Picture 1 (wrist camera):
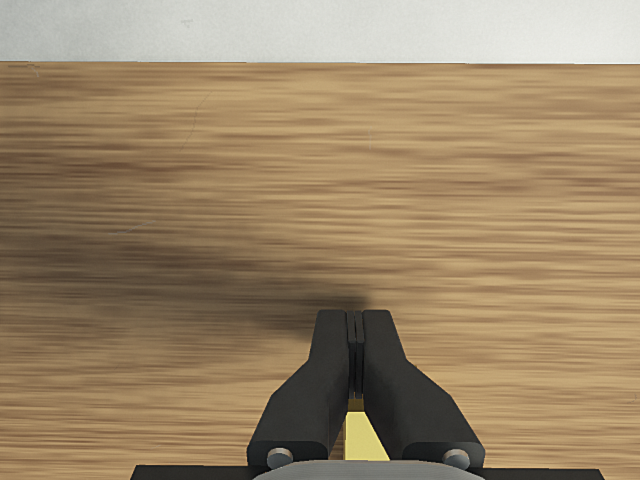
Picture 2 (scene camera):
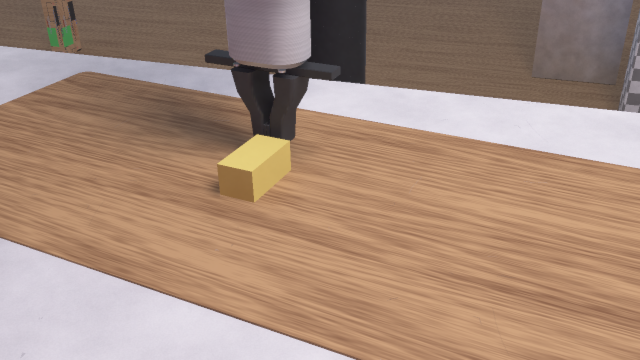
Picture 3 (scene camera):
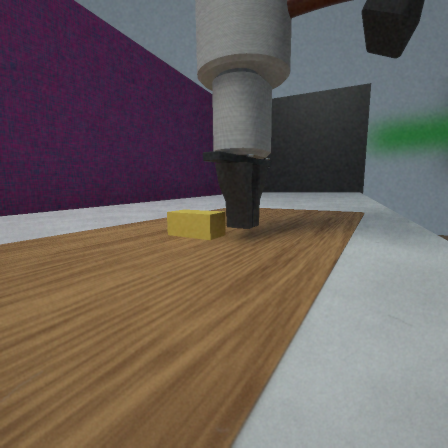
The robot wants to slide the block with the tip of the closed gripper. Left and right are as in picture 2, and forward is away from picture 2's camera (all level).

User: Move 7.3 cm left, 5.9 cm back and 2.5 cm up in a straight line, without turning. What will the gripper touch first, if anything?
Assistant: The block
